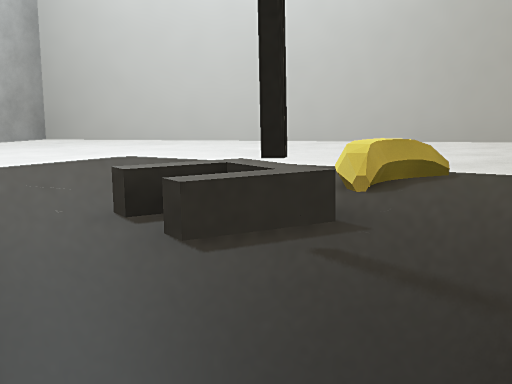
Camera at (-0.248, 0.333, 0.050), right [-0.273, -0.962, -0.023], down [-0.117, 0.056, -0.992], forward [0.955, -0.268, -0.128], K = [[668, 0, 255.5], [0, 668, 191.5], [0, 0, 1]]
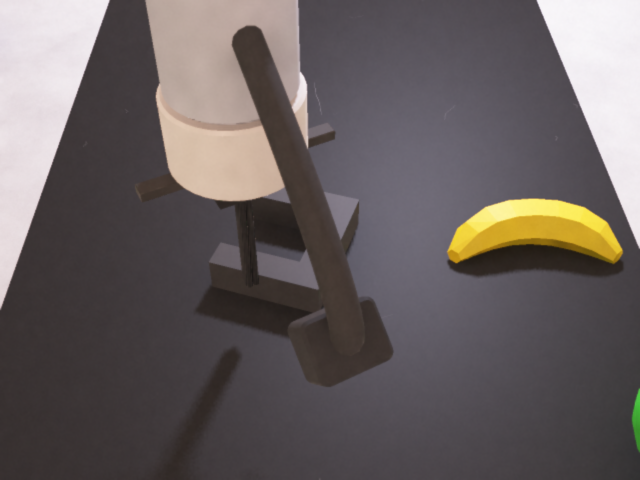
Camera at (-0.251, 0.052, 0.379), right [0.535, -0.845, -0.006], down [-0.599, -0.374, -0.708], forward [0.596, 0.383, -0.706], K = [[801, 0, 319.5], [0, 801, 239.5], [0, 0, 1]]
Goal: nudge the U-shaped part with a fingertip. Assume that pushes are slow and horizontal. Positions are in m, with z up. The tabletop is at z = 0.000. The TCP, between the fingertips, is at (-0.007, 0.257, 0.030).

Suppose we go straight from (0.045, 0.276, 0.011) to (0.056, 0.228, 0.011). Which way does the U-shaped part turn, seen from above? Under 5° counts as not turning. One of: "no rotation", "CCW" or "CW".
no rotation
